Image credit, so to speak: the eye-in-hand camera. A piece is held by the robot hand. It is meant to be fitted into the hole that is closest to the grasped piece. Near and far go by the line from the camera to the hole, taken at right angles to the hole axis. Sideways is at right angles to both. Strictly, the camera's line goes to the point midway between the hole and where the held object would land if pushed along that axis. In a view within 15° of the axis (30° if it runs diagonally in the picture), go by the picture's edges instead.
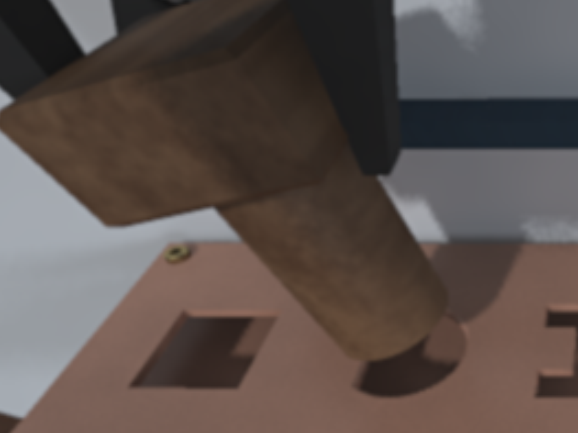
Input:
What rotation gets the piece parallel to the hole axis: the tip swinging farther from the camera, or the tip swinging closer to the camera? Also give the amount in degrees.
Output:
7° farther
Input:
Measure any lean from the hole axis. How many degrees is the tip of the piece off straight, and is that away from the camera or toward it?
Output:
7°, toward the camera
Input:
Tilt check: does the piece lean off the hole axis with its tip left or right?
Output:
Right
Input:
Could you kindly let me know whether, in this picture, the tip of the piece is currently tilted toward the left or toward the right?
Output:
The tip is tilted toward the right.
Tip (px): (393, 315)
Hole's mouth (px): (405, 347)
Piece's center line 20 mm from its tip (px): (327, 228)
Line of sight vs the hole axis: 46°
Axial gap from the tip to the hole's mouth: 8.7 mm
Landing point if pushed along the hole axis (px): (406, 346)
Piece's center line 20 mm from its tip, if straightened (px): (353, 227)
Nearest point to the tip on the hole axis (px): (391, 316)
